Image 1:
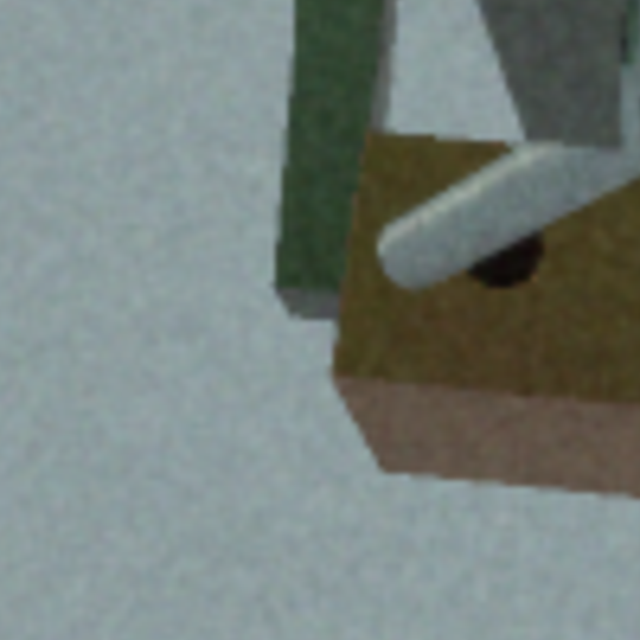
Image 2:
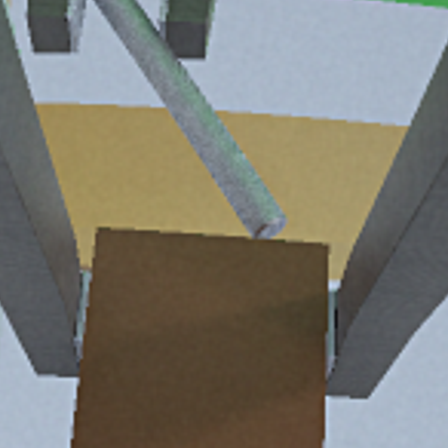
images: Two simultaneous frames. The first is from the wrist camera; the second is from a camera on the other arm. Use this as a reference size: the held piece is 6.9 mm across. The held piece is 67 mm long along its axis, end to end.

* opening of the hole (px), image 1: [501, 248]
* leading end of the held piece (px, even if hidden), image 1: [408, 255]
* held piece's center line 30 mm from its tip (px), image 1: [575, 162]
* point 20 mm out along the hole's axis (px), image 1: [485, 176]
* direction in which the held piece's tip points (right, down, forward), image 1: [-0.54, 0.28, 0.80]
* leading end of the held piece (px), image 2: [271, 231]
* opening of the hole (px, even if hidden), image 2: [226, 268]
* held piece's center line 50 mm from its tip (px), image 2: [133, 26]
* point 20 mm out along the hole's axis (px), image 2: [232, 164]
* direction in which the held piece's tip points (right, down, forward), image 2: [0.48, 0.84, -0.24]
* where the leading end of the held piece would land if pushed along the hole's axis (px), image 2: [269, 285]
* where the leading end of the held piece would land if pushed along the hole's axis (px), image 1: [420, 289]
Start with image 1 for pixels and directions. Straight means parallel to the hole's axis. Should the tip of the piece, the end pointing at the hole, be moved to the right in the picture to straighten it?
Yes
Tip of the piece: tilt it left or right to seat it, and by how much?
Right by 32°
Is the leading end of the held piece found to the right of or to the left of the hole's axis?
left
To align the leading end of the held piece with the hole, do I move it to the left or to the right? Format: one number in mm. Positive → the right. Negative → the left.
+8.7
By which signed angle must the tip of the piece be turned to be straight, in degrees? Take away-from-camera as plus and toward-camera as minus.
-12°
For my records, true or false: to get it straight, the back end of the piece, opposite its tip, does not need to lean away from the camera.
False
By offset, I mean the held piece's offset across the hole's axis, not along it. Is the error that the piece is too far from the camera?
No
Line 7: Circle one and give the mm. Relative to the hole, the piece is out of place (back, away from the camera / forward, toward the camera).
Forward, toward the camera, 1.8 mm
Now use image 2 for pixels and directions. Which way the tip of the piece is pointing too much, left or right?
It points too much to the right.
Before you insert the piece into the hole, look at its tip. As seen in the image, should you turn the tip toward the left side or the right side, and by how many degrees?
The left side, 33 degrees
